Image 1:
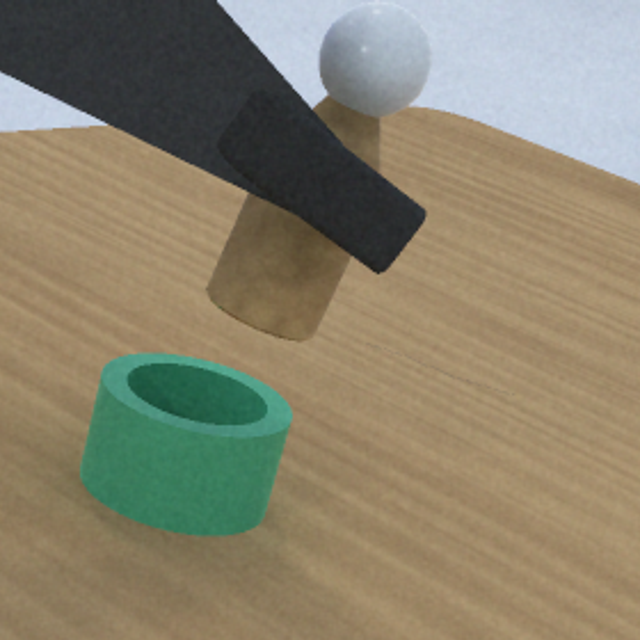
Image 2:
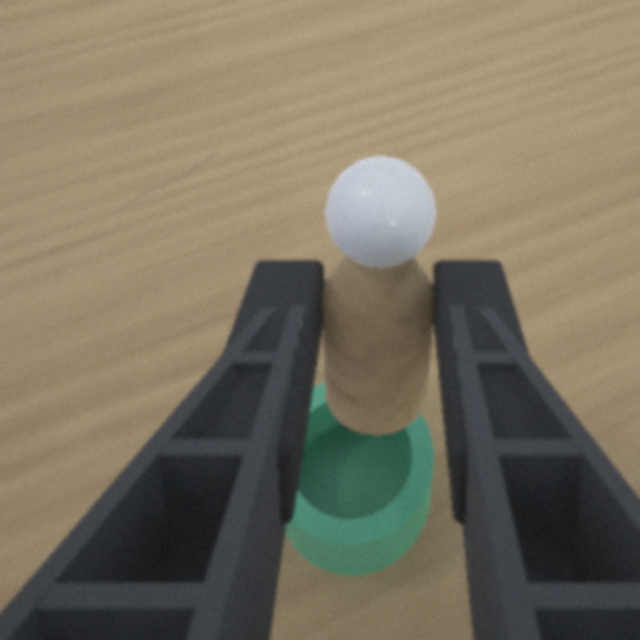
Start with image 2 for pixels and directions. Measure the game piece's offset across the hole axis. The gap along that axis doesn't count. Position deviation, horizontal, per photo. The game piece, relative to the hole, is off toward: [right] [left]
Right

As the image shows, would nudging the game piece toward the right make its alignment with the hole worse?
Yes

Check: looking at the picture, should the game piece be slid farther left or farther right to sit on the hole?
Farther left

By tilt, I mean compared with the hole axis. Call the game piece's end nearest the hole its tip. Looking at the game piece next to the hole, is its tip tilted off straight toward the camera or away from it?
Its tip is tilted off toward the camera.

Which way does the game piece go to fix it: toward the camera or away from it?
Toward the camera, 3 mm.

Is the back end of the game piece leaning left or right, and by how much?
Right, 2.3°

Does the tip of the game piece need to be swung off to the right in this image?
Yes.

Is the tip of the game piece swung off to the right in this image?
No.
